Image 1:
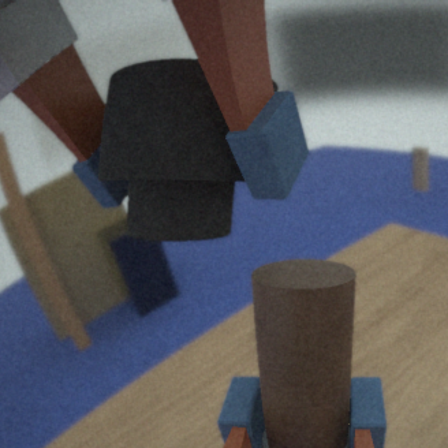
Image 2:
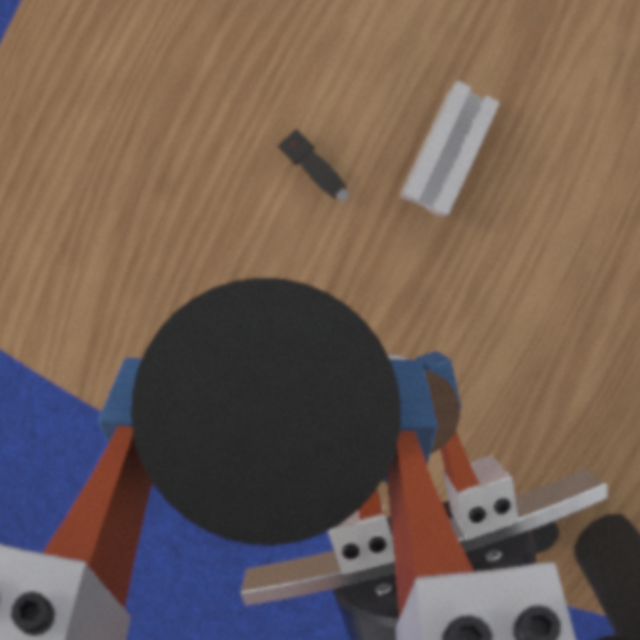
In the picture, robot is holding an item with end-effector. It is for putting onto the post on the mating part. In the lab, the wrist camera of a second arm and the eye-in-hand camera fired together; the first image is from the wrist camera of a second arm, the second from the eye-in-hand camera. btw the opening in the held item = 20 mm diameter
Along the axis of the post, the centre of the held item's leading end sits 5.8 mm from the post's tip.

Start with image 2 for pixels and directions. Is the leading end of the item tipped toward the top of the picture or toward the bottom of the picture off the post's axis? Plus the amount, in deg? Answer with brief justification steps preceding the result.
Leading end at (268, 402)
30 mm back along its center line: (265, 412)
If it were straight, that would be at (246, 429)
The difference has a component of 17.5 px toward the top of the picture
At about 7.01 px/mm, that's 17.5 / 7.01 = 2.5 mm
Its rear end leans asin(2.5 / 30) = 5° that way, so its leading end points toward the bottom of the picture
Answer: 5° down

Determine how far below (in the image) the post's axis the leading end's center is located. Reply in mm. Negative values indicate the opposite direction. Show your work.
Leading end at (268, 402), post at (417, 413)
Gap along the axis ≈ 5.8 mm
Pushed straight on, it lands at (271, 398)
Its miss has a component of 16.1 px toward the top of the picture
Scale that way ≈ 4.66 px/mm
Offset = 16.1 / 4.66 = 3.5 mm
Answer: -3.5

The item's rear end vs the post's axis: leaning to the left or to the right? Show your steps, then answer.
Leading end at (268, 402)
30 mm back along its center line: (265, 412)
If it were straight, that would be at (246, 429)
The difference has a component of 19.4 px to the right
At about 7.08 px/mm, that's 19.4 / 7.08 = 2.7 mm
Its rear end leans asin(2.7 / 30) = 5° that way, so its leading end points to the left
Answer: Right

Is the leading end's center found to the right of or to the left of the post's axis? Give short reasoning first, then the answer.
Leading end at (268, 402), post at (417, 413)
Gap along the axis ≈ 5.8 mm
Pushed straight on, it lands at (271, 398)
Its miss has a component of 147.7 px to the left
Scale that way ≈ 4.73 px/mm
Offset = 147.7 / 4.73 = 31.2 mm
Answer: Left

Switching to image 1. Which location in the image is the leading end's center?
(178, 232)

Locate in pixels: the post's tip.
(303, 271)

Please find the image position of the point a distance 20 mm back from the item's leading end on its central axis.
(185, 142)

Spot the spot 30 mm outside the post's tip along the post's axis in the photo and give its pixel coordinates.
(305, 103)

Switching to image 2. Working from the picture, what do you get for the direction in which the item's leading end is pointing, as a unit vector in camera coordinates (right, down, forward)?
[-0.09, 0.13, 0.99]

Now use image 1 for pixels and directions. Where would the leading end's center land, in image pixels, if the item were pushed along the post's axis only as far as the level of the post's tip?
(181, 257)

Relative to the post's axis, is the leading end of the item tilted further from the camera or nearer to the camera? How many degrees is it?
1° nearer

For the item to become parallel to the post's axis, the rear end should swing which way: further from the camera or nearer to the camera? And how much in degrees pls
1° nearer

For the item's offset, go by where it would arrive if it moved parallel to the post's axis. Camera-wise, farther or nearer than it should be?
Farther

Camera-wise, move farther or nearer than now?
Nearer
